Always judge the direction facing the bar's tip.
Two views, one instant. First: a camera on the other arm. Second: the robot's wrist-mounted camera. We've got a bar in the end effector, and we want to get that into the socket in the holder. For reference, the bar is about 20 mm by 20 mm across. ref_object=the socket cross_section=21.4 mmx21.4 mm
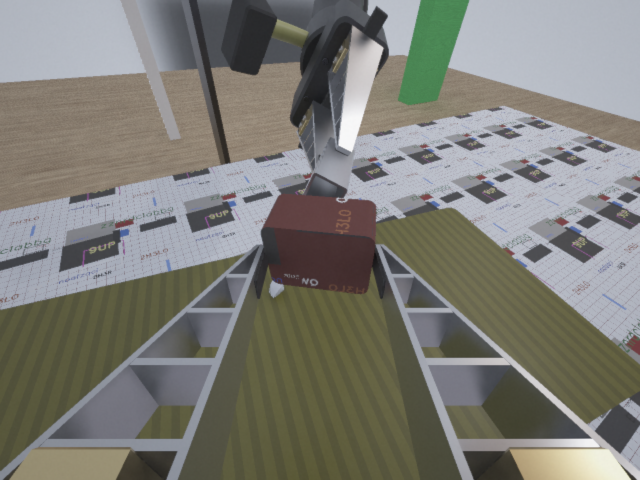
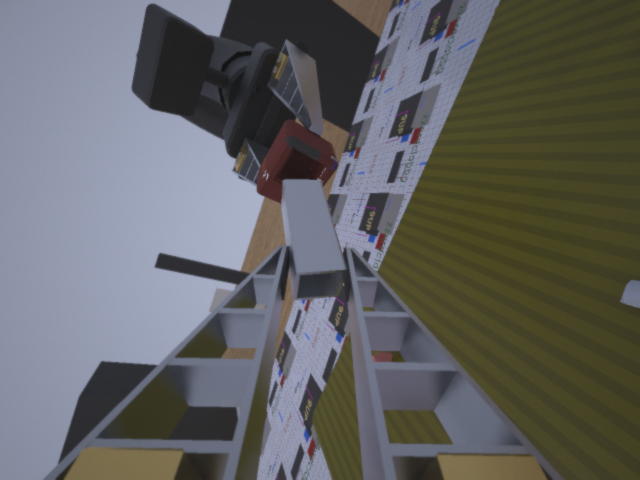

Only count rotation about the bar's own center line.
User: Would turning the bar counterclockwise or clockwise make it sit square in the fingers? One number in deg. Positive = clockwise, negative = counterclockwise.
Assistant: 7

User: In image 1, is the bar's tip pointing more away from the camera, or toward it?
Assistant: Toward

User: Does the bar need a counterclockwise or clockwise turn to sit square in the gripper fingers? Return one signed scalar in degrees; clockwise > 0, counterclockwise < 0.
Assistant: 7
